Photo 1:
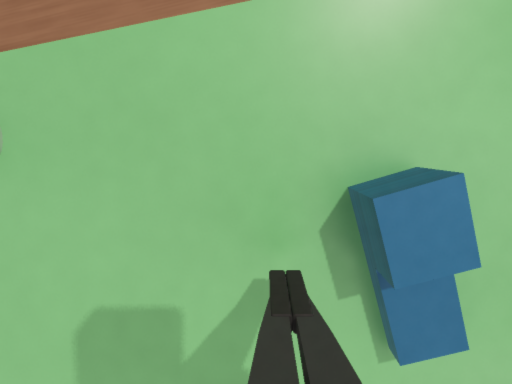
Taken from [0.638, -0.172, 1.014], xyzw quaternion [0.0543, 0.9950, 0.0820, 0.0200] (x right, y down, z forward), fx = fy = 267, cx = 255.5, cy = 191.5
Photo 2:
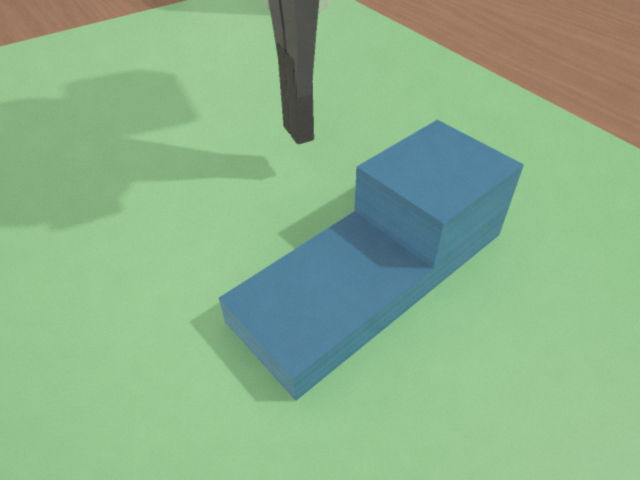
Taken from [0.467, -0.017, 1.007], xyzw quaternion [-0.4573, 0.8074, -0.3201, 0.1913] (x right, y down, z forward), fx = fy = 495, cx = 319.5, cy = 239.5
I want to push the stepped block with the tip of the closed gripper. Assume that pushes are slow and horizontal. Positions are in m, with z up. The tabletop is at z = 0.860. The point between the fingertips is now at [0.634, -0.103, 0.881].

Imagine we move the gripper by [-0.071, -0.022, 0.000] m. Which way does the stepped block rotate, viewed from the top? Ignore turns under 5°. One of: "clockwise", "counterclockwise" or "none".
clockwise

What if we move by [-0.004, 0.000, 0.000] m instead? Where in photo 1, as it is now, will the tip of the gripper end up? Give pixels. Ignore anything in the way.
[292, 276]

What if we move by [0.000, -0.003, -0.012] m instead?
[283, 262]
